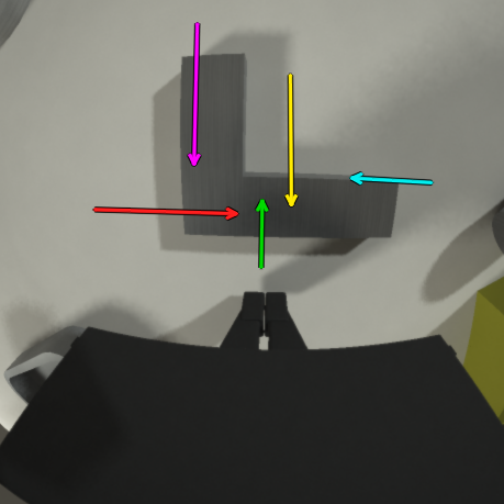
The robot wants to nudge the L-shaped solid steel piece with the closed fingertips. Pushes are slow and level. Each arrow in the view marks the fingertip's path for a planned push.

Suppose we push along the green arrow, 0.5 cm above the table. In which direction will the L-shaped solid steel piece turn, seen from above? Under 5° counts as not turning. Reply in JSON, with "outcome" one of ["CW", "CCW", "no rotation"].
{"outcome": "no rotation"}
